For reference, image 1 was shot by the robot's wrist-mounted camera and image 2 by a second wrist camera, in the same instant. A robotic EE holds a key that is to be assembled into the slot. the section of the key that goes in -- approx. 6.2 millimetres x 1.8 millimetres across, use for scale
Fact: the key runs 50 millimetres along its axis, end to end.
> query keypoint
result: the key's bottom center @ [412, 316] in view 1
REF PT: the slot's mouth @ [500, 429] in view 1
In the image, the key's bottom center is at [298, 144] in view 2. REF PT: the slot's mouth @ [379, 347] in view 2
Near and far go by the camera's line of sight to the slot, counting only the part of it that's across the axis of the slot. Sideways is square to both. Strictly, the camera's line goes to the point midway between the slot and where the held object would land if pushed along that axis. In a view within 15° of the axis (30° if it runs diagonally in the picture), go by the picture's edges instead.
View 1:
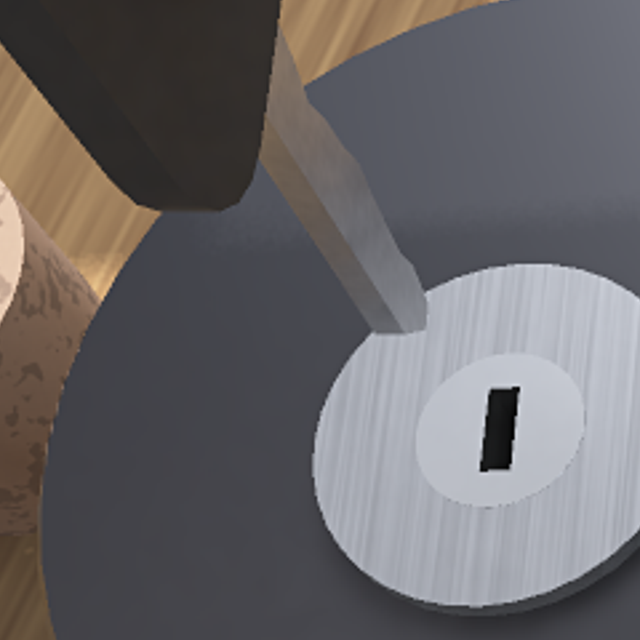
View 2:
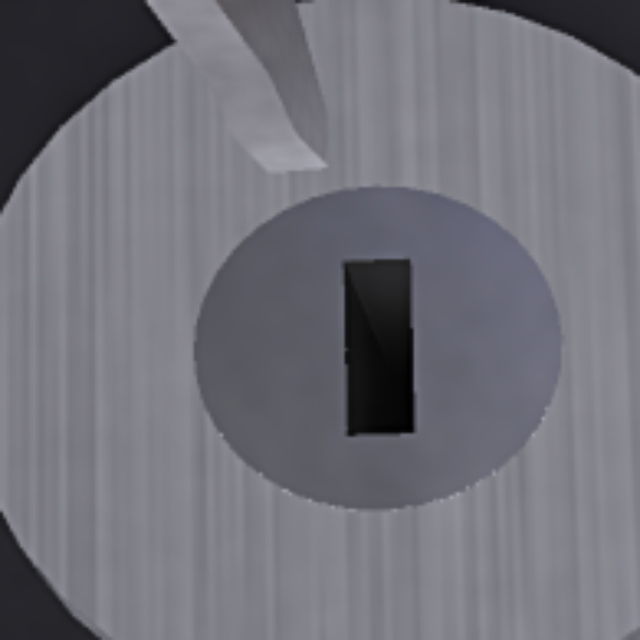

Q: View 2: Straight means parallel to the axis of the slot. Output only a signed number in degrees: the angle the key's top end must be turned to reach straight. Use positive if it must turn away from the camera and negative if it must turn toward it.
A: -4.5

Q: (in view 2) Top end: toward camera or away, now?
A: away

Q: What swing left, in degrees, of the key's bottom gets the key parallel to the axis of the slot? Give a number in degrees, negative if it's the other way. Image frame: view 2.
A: 5.3

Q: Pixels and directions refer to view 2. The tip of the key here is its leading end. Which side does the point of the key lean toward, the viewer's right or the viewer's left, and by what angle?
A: The viewer's right, 5.3°

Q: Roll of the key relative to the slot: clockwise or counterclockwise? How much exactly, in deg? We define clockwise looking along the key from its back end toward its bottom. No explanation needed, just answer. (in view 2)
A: 0.0°

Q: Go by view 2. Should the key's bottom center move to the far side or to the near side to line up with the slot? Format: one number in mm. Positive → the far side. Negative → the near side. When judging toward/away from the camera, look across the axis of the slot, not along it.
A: 0.2
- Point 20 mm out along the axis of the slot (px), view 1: [364, 251]
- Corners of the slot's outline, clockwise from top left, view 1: [489, 389], [520, 387], [510, 470], [479, 472]
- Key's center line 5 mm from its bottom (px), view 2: [240, 48]
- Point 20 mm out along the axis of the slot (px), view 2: [239, 17]
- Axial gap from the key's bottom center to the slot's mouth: 13.2 mm
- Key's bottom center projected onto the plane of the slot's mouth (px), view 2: [384, 349]
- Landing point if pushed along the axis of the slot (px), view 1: [497, 428]

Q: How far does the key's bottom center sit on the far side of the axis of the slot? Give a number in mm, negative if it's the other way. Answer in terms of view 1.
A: 0.2
